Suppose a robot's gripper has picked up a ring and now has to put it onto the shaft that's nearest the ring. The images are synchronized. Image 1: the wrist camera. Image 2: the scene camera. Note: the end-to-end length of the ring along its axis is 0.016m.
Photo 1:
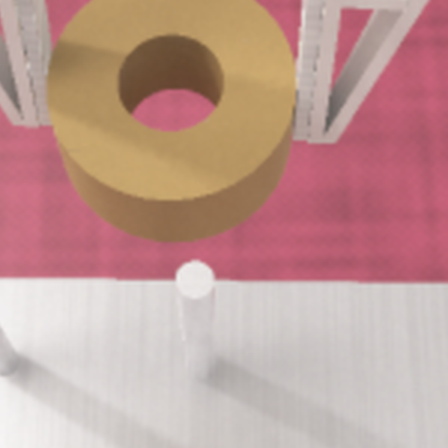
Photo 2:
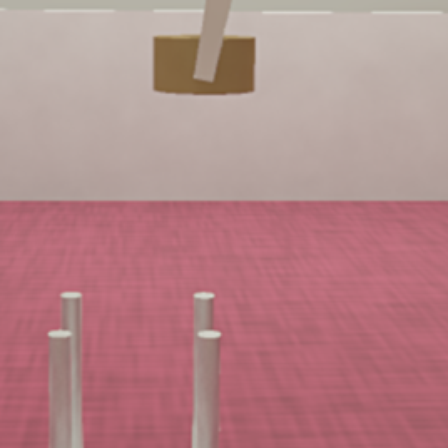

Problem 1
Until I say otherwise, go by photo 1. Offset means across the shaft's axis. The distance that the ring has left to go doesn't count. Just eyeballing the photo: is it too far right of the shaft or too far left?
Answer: It's too far left.
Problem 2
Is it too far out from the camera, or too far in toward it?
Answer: Too far in toward the camera, 2.4 mm.
